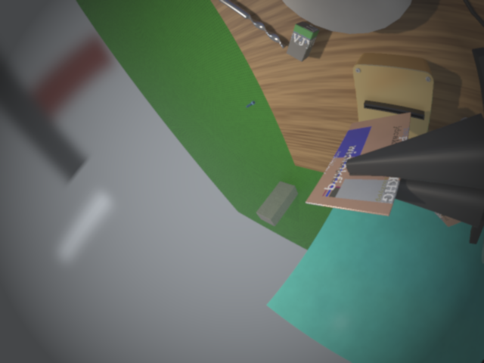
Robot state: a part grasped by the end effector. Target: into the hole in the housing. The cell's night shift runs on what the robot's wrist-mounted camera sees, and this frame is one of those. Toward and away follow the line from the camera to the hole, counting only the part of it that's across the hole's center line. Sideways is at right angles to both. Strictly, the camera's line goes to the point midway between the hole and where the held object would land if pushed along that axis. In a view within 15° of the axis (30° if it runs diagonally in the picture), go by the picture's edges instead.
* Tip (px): [379, 118]
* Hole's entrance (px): [393, 111]
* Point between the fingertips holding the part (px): [351, 173]
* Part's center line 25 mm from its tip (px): [373, 137]
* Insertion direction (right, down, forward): [0.63, -0.72, 0.30]
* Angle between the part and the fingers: 90°
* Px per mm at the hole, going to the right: 1.1
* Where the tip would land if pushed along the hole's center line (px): [383, 104]
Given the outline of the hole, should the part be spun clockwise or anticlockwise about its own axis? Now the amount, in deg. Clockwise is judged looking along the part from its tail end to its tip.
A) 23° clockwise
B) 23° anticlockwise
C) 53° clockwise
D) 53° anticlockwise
A
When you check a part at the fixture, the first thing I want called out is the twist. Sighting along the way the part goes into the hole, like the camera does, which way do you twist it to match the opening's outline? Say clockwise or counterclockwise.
clockwise
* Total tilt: 1°
